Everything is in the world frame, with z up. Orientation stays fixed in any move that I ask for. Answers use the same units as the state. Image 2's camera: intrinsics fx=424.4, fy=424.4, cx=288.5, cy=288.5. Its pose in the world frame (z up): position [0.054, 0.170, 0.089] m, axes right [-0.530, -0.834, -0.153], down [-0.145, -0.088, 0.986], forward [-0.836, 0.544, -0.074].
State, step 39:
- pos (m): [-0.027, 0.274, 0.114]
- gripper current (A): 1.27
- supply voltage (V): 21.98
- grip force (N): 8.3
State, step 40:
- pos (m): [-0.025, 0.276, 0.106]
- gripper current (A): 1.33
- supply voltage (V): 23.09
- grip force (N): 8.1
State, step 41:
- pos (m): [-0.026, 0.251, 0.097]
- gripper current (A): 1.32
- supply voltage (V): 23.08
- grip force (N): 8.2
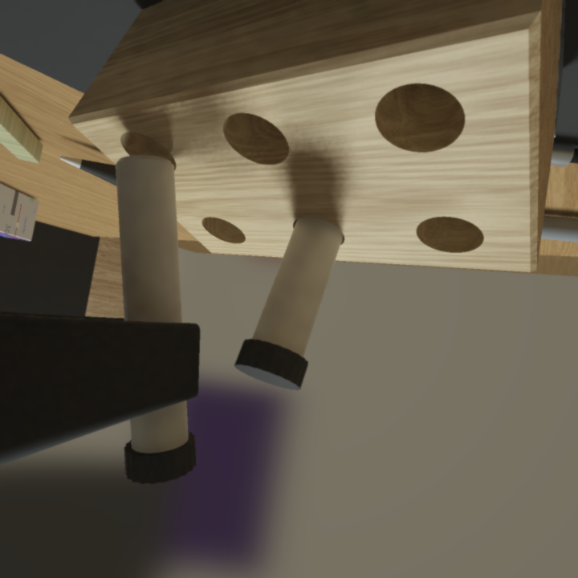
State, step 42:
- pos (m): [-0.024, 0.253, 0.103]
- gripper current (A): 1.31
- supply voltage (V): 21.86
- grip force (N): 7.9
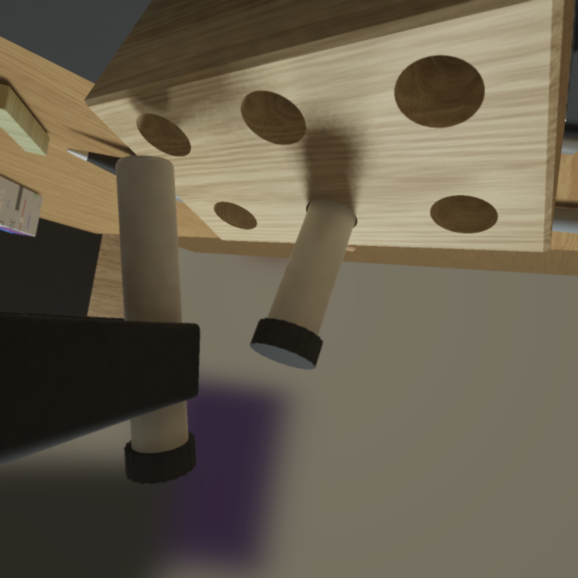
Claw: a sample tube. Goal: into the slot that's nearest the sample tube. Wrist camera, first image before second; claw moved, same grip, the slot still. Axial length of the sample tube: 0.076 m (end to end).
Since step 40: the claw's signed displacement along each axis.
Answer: [0.001, -0.023, -0.003]
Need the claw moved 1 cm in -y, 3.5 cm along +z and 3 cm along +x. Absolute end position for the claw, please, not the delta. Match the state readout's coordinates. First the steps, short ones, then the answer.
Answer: Now at [-0.024, 0.253, 0.103]
Move by [0.030, -0.010, 0.035]
x: -0.024 + 0.030 = 0.006
y: 0.253 - 0.010 = 0.243
z: 0.103 + 0.035 = 0.138
Answer: [0.006, 0.243, 0.138]
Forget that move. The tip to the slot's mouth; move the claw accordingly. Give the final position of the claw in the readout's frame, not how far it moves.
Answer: [-0.030, 0.256, 0.093]
